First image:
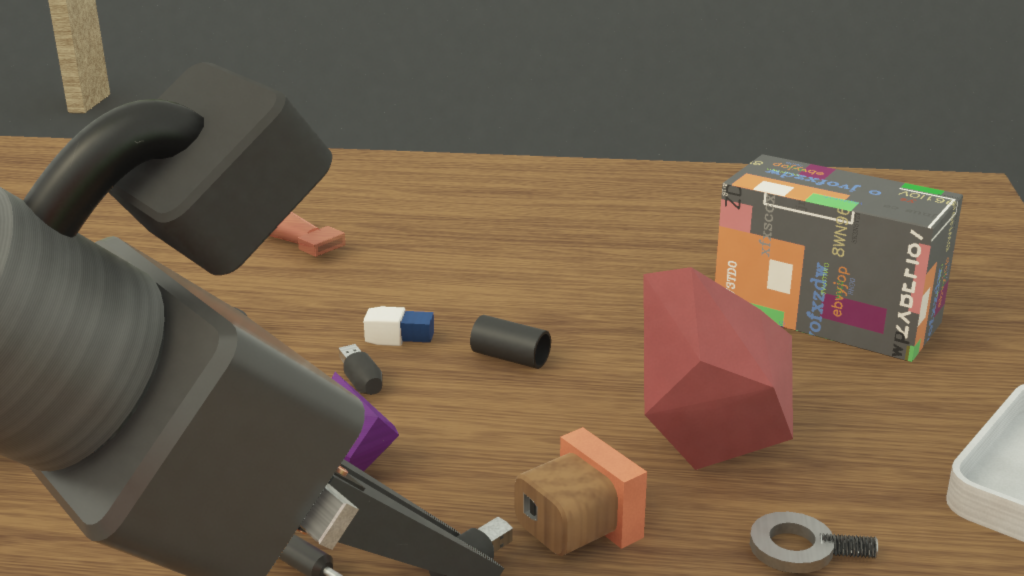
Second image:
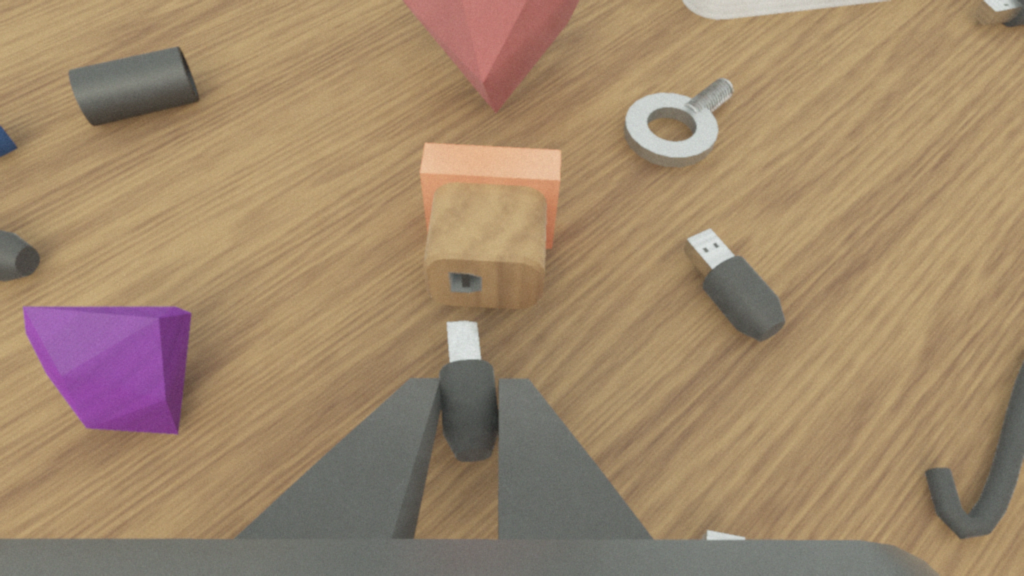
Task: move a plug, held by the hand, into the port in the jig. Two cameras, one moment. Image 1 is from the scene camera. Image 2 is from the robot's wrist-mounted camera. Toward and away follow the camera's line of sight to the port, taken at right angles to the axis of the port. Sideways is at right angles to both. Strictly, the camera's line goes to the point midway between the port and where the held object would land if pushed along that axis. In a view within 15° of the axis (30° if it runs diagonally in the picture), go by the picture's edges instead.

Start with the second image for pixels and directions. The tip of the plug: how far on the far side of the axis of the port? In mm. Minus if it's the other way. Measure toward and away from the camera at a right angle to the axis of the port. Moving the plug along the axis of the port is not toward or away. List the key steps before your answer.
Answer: The second image: leading end at (462, 329), port at (465, 283)
The first image: leading end at (505, 529), port at (530, 508)
Let g be the gap along the axis, d the offset away from the second image's camera, and s the offset to the right in the second image
s ≈ 0.4 mm
In the second image it looks 11.6 mm out along the axis: 0.83 g + 0.56 d = 11.6
In the first image it looks 3.4 mm across the axis (down is positive): 0.67 d + 0.74 s = 3.4
Solving: g = 10.9 mm, d = 4.6 mm
Final answer: 4.6

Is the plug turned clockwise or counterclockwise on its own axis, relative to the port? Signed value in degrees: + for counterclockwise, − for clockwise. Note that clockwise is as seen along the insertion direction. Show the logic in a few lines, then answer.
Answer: Across its leading end, its midline runs from (447, 330) to (476, 327)
Matched to the port, that would run from (447, 330) to (476, 327)
So it's rolled about 0°
Final answer: 0

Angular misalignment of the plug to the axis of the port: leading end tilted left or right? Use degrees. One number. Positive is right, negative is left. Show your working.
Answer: Leading end at (462, 329)
30 mm back along its center line: (472, 440)
If it were straight, that would be at (450, 442)
The difference has a component of 21.8 px right
At about 4.39 px/mm, that's 21.8 / 4.39 = 5.0 mm
Its rear end leans asin(5.0 / 30) = 10° that way, so its leading end points left
Final answer: -10
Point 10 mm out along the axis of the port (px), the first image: (507, 518)
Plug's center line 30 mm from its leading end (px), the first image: (443, 568)
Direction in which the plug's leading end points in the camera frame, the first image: [0.70, -0.32, 0.64]
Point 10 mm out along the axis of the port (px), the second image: (461, 316)
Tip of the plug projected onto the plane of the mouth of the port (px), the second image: (466, 292)
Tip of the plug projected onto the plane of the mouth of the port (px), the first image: (530, 518)

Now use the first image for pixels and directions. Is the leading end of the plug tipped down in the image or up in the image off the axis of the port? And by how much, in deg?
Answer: Up, 6 degrees

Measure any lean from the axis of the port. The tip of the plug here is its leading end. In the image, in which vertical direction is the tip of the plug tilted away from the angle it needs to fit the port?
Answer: Up
